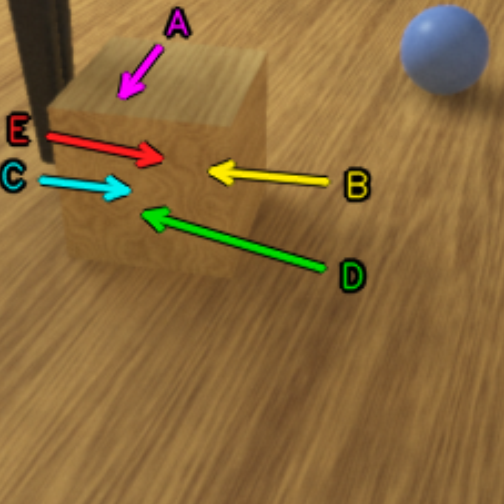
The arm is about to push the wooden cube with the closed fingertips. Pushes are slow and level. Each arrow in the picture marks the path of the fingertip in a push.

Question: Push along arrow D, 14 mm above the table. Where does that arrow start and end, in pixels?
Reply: From [322, 268] to [146, 214]

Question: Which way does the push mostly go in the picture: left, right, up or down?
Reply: left

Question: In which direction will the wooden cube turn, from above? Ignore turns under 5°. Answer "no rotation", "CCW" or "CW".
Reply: CW
